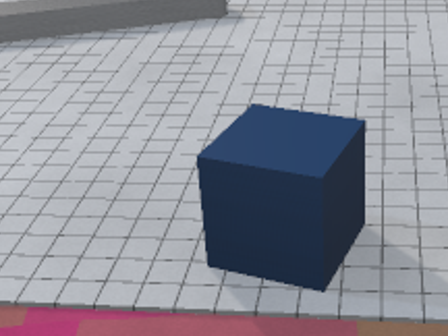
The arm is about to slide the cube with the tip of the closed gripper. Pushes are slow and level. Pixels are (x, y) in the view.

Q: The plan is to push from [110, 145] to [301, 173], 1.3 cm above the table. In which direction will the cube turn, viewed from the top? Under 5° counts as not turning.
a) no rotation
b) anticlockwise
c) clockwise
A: c
